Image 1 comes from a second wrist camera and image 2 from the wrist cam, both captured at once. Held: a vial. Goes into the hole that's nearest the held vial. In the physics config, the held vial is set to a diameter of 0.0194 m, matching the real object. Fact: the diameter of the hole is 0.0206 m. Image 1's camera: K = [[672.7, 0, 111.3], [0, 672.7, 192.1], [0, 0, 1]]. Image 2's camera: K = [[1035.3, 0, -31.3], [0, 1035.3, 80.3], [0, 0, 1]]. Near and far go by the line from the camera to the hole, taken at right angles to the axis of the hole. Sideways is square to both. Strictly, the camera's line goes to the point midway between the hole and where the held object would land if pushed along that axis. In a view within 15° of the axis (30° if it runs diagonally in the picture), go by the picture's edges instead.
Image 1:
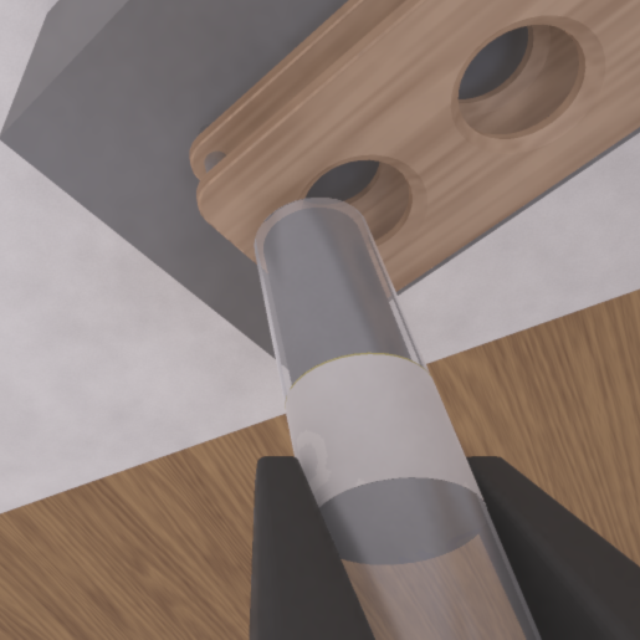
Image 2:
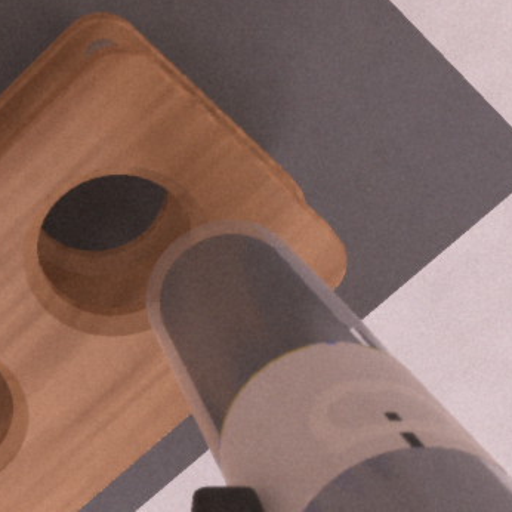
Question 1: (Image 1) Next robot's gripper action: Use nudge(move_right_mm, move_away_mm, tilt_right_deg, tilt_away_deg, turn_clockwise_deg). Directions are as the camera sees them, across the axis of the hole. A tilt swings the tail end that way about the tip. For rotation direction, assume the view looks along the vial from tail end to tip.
nudge(9.7, 6.3, 4, -5, 0)
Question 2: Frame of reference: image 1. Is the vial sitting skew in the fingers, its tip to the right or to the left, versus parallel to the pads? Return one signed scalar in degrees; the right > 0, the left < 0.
2.1
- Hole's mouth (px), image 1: [359, 213]
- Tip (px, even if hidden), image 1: [309, 238]
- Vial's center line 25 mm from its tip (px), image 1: [343, 350]
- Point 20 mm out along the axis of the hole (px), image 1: [396, 278]
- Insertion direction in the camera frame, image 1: [0.02, -0.50, 0.87]
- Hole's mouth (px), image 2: [117, 253]
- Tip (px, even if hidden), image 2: [223, 293]
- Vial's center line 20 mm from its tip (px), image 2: [277, 371]
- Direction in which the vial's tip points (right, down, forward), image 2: [-0.03, -0.20, 0.98]
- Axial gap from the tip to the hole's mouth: 9.3 mm
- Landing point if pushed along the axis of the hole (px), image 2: [206, 257]
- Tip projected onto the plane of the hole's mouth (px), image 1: [298, 210]
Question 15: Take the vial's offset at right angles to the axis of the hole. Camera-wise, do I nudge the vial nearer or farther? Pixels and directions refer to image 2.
nearer
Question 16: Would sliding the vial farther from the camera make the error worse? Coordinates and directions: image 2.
Yes
